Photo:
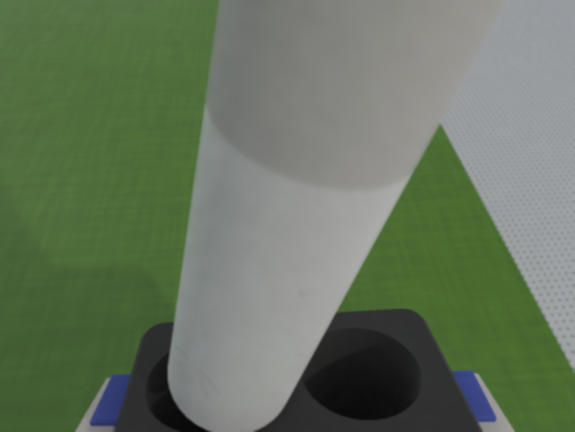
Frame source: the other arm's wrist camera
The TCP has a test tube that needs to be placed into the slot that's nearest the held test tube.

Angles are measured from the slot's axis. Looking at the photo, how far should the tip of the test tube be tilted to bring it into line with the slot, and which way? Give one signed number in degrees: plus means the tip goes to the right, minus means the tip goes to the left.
11°

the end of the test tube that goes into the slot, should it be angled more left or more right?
right

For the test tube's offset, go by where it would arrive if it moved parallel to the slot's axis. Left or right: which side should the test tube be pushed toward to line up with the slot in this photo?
left

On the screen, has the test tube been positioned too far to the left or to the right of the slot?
It has been positioned too far to the right.

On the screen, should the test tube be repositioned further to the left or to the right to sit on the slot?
It should be repositioned further to the left.

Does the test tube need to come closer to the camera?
No.

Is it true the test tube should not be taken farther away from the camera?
No

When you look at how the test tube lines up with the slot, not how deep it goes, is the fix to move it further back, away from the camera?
Yes

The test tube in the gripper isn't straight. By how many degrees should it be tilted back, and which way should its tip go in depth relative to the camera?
18°, tip toward the camera

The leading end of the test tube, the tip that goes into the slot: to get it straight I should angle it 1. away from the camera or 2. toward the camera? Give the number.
2

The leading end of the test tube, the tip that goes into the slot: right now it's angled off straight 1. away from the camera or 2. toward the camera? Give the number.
1
